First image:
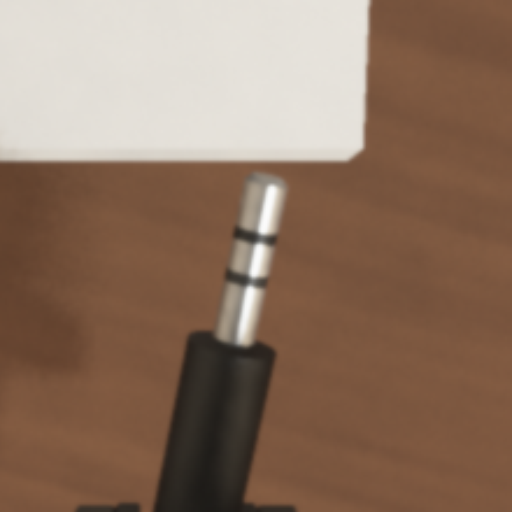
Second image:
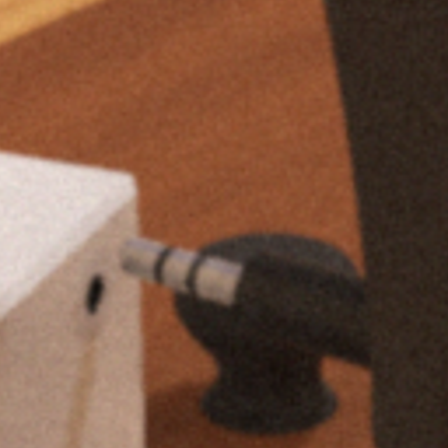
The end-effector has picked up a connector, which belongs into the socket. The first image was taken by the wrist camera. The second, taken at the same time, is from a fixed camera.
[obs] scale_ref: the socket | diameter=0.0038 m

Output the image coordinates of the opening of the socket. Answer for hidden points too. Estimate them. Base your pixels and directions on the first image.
[223, 150]
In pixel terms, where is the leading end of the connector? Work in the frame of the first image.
[267, 176]
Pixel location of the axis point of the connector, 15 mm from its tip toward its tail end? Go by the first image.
[229, 355]
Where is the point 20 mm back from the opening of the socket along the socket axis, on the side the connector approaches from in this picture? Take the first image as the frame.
[221, 388]
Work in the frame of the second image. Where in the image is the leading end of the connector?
[127, 254]
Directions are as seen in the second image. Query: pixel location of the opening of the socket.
[94, 294]
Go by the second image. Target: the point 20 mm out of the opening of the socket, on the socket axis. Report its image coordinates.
[300, 331]
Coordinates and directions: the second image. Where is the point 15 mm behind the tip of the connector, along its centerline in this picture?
[265, 294]
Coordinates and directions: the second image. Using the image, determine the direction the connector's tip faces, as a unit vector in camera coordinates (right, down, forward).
[-0.80, -0.27, 0.54]
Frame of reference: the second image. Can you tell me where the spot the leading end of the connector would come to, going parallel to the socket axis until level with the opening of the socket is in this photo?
[110, 251]
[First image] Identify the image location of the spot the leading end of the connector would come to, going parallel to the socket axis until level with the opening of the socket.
[268, 154]
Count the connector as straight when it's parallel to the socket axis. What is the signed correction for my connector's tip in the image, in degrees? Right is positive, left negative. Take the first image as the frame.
-11°
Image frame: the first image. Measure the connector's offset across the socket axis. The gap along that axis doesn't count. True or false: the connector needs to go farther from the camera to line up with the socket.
True
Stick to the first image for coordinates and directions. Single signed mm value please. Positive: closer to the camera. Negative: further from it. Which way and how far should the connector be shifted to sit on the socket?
-2.5
